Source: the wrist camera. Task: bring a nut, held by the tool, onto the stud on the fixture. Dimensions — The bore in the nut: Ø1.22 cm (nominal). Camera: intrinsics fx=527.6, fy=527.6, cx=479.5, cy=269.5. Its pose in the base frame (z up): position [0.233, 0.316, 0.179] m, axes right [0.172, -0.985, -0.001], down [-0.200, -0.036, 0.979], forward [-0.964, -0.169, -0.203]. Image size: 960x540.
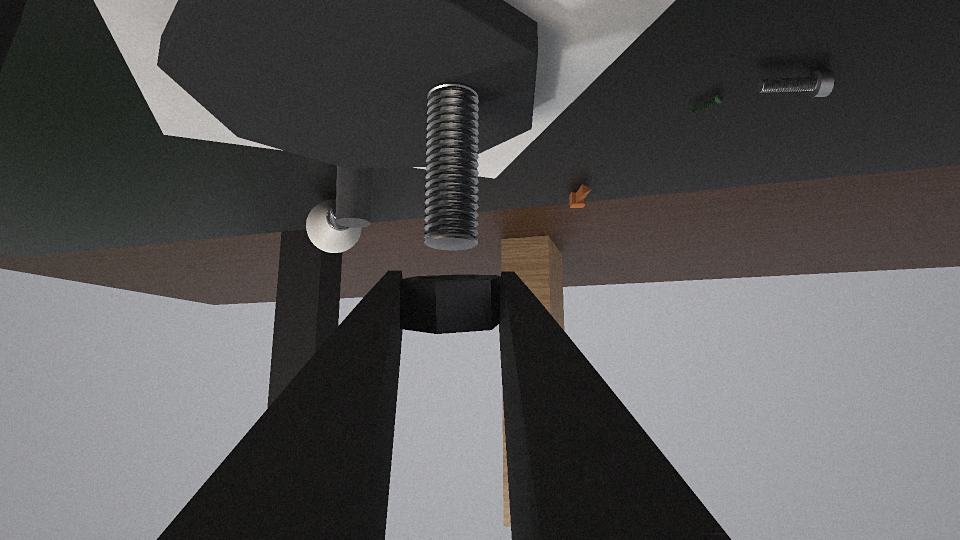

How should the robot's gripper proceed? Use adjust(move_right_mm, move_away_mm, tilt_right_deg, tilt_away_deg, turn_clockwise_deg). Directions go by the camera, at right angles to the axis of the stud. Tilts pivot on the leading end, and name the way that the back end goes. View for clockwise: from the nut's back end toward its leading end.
adjust(0.0, 0.1, -2, -14, 0)
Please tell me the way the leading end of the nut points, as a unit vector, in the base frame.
[0.24, 0.06, -0.97]
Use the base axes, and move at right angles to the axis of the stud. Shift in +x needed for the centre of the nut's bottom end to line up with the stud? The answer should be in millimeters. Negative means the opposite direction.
-0.1
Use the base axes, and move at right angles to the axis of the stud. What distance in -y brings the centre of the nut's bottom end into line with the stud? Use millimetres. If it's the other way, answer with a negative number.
0.0
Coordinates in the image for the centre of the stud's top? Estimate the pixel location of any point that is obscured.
(451,244)
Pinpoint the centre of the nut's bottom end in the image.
(450,277)
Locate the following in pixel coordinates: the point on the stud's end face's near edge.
(451,237)
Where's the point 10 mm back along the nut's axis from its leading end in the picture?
(452,324)
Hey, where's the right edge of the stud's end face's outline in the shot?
(478,244)
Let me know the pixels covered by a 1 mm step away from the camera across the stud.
1.2
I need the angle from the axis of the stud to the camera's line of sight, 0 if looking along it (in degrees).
75.5°
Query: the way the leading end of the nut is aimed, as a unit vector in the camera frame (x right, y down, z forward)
[-0.02, -1.00, -0.04]
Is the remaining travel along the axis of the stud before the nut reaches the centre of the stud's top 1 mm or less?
No
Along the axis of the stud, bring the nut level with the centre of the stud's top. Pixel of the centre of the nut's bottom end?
(451,244)
